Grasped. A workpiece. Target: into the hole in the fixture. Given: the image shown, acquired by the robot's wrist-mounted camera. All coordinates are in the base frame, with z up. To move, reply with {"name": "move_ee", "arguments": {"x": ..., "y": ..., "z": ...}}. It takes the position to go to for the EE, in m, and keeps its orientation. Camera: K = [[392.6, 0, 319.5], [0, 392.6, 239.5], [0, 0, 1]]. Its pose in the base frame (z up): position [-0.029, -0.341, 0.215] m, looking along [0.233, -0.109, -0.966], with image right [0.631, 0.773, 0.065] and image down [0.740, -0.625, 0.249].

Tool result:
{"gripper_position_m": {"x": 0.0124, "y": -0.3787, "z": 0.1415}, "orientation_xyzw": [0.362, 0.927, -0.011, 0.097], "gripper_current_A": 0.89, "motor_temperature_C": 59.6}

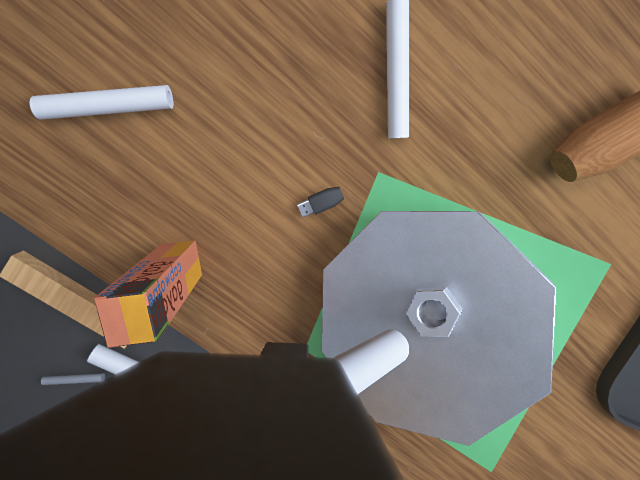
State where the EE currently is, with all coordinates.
{"x": 0.0124, "y": -0.3787, "z": 0.1415}

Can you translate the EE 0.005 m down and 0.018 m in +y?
{"name": "move_ee", "arguments": {"x": 0.0124, "y": -0.3607, "z": 0.1365}}
